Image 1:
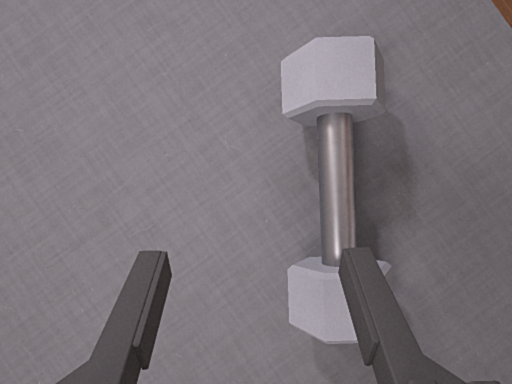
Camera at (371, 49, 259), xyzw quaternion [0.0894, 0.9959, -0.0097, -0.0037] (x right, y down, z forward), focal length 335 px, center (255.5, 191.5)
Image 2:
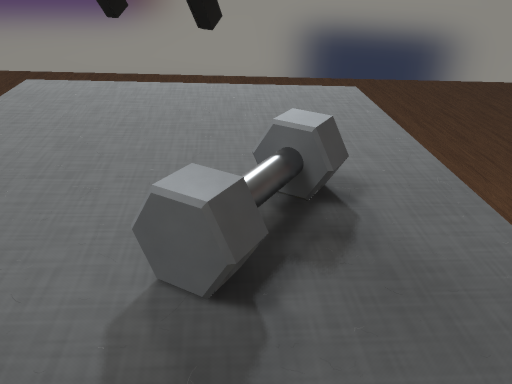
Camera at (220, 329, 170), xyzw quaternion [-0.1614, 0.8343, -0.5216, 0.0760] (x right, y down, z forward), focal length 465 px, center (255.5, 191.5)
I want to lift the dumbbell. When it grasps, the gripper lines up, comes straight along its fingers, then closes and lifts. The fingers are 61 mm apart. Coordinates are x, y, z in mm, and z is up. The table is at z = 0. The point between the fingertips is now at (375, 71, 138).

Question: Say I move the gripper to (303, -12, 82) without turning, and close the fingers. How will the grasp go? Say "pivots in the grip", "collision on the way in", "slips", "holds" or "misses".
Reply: misses

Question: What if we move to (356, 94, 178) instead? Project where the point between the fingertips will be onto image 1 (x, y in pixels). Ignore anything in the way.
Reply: (348, 373)

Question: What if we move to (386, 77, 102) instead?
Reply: (231, 262)

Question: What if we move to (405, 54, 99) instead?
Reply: (185, 222)

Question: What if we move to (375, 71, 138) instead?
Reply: (255, 261)
